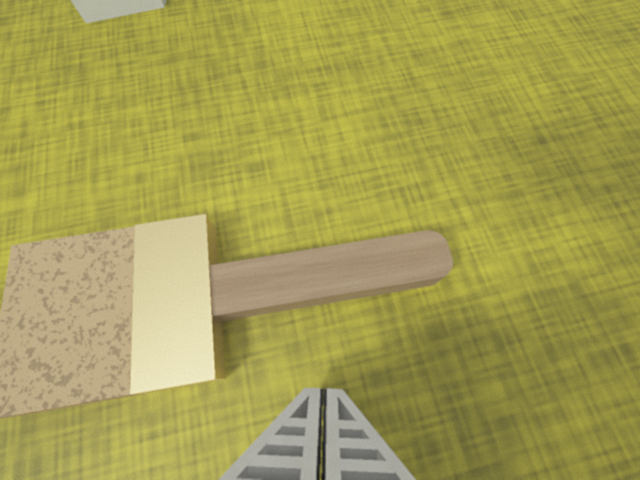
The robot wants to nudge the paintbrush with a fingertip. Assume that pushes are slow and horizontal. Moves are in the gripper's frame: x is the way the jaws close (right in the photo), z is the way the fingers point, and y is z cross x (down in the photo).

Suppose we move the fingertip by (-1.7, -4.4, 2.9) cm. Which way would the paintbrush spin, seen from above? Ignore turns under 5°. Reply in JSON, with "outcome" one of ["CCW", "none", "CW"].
{"outcome": "CCW"}
